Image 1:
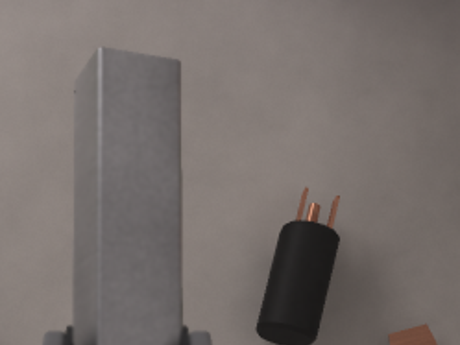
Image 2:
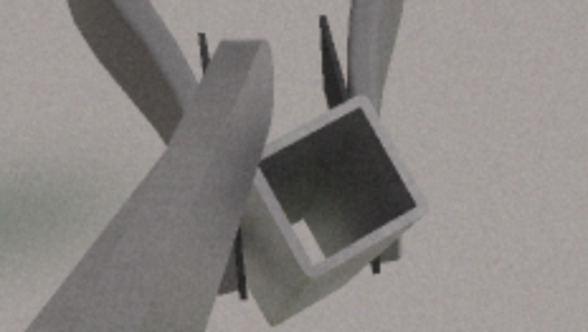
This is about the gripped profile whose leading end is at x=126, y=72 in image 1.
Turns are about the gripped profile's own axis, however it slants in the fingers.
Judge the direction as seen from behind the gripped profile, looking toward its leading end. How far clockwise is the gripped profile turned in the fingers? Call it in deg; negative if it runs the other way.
20
